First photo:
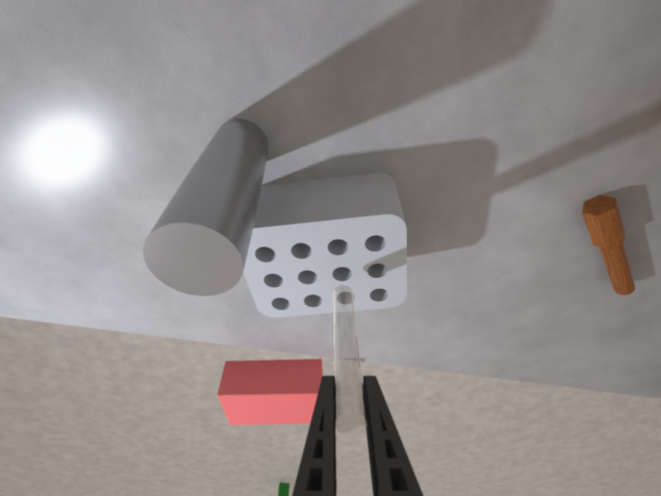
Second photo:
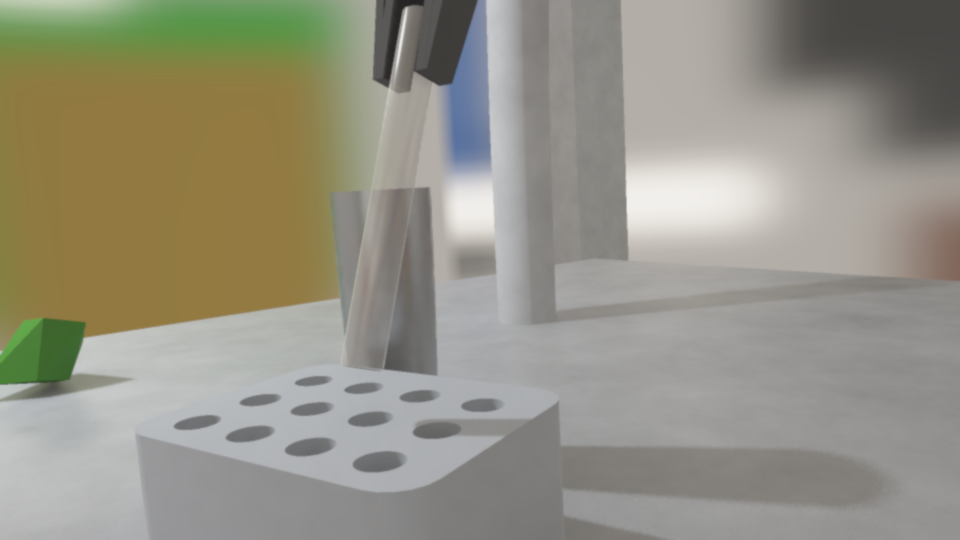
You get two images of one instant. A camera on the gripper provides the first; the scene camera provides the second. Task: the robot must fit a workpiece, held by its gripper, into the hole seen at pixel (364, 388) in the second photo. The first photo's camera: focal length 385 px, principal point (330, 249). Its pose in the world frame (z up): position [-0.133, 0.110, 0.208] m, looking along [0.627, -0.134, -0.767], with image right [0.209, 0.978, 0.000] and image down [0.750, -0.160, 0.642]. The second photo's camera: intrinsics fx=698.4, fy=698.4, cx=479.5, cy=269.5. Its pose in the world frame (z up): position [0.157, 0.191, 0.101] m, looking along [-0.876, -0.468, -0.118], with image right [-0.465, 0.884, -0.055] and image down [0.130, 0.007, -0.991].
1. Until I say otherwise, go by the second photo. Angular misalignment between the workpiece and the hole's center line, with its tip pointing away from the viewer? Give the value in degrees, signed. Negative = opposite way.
-12
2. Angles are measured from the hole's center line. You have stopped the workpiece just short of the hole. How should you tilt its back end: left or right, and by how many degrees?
Left, 14°
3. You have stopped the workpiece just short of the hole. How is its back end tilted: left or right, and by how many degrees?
Right, 14°
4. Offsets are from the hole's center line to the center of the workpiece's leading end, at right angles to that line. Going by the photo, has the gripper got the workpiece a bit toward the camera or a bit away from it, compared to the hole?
A bit toward the camera, 30.3 mm.
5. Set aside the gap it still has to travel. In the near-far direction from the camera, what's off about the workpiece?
It's too near the camera.
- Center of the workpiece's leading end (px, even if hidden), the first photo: (342, 293)
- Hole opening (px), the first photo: (301, 251)
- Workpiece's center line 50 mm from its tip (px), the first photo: (346, 346)
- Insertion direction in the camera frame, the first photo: [0.00, -0.64, 0.77]
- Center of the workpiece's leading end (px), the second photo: (361, 368)
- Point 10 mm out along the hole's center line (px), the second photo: (361, 354)
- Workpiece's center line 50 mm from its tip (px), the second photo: (395, 174)
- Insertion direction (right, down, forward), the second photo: [0.06, 0.99, 0.12]
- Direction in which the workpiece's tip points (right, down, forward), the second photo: [-0.15, 0.98, -0.13]
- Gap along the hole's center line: 13.5 mm
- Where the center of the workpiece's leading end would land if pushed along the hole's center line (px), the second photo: (365, 421)
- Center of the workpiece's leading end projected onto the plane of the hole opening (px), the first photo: (342, 276)
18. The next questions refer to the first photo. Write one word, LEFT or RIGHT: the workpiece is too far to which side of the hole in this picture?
RIGHT
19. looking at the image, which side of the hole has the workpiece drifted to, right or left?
right
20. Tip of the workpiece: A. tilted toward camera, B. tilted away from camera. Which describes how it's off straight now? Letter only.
B
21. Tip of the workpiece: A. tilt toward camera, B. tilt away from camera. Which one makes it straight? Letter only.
A
